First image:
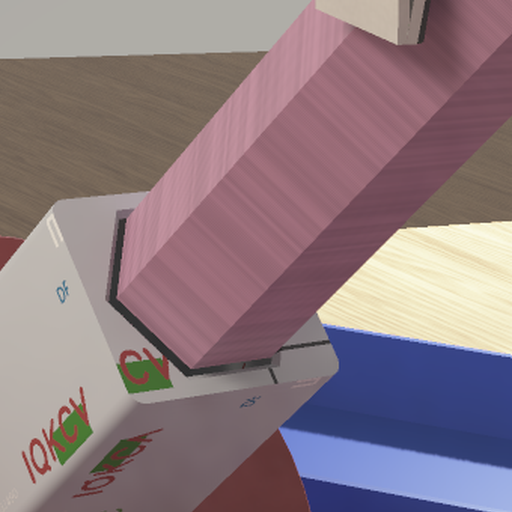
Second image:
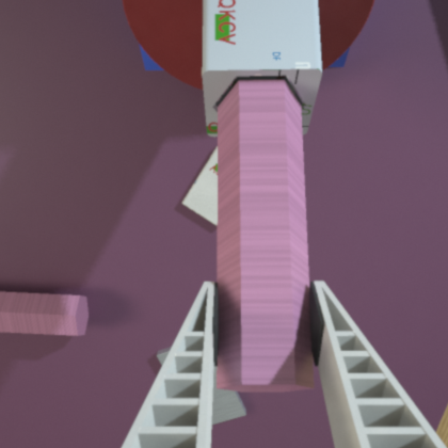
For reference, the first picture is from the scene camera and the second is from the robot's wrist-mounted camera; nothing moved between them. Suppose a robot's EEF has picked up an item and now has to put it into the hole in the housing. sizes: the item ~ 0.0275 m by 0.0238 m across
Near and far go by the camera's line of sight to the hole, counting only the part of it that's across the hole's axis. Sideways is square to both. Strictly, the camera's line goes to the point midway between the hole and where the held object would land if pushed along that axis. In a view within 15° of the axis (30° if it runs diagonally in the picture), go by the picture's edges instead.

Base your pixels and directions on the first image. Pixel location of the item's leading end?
(199, 288)

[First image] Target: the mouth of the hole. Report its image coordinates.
(198, 288)

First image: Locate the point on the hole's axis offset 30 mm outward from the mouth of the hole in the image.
(306, 170)

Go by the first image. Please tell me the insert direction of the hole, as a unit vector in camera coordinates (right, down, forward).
[-0.48, 0.49, 0.73]

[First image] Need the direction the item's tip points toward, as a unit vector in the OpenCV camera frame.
[-0.48, 0.49, 0.73]

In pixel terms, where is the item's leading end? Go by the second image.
(259, 106)

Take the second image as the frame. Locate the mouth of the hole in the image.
(259, 106)

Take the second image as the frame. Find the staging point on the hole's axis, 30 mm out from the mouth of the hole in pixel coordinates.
(261, 188)

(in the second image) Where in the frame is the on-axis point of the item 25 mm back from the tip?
(260, 174)

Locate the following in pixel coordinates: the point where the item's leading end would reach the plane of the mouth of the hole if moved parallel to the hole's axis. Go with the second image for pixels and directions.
(259, 106)

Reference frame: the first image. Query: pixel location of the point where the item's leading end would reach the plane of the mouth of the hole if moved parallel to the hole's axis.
(198, 288)
